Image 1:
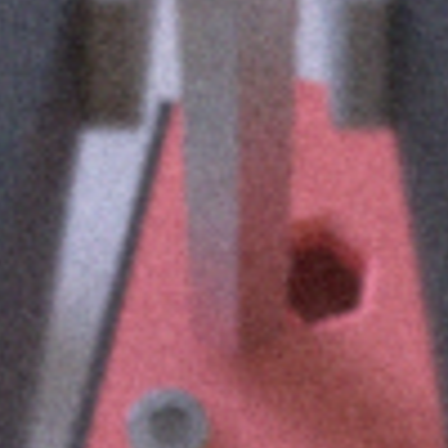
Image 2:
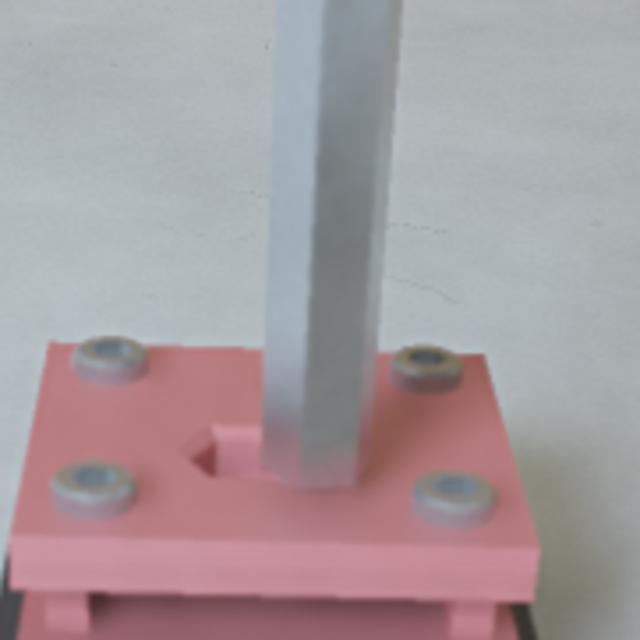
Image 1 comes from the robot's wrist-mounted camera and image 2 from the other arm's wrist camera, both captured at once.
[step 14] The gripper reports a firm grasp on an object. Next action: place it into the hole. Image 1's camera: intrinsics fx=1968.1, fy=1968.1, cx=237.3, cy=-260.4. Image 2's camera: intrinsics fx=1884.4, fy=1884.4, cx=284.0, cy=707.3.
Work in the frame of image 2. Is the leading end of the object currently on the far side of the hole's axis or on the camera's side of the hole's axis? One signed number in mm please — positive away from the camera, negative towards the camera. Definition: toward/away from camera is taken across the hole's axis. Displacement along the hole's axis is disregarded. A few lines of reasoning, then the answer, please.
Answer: Image 2: lower end at (314, 469), hole at (244, 451)
Image 1: lower end at (237, 309), hole at (319, 271)
Let g be the gap along the axis, d the offset away from image 2's camera, and s the offset to the right in image 2
s ≈ 5.2 mm
In image 2 it looks -1.1 mm out along the axis: 0.9 g + 0.44 d - 0.01 s = -1.1
In image 1 it looks -5.5 mm across the axis (right is positive): 1.0 d - 0.05 s = -5.5
Solving: g = 1.4 mm, d = -5.2 mm
Answer: -5.2
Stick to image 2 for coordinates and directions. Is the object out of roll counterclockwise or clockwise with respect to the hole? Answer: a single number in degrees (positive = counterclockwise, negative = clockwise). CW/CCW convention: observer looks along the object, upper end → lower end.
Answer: +12
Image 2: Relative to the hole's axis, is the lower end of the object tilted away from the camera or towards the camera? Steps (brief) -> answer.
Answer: If it were straight, the object would be seen about 64° from end-on
It's seen about 61° from end-on
Its upper end leans 64 - 61 = 3° towards the camera, so its lower end points away from the camera
Answer: away
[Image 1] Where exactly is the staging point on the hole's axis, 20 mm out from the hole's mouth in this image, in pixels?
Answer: (341, 152)
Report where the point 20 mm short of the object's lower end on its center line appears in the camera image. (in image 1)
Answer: (237, 188)
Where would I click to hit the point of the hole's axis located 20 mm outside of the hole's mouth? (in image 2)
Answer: (253, 188)
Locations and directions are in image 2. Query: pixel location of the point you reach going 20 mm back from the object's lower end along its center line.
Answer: (329, 202)
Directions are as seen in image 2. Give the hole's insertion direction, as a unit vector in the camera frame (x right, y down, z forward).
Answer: [-0.04, 0.83, 0.55]
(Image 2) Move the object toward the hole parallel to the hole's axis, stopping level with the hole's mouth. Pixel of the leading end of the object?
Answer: (313, 486)
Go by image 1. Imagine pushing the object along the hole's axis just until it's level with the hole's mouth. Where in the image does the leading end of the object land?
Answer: (237, 316)
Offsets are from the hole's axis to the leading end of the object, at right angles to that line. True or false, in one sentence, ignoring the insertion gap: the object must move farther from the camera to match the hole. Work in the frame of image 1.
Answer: True, it must move farther from the camera.
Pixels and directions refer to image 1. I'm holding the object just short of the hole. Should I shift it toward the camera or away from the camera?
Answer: I should shift it away from the camera.
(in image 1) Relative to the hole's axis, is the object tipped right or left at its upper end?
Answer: left
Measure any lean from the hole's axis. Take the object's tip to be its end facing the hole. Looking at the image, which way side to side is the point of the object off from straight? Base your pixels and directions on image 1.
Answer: Right
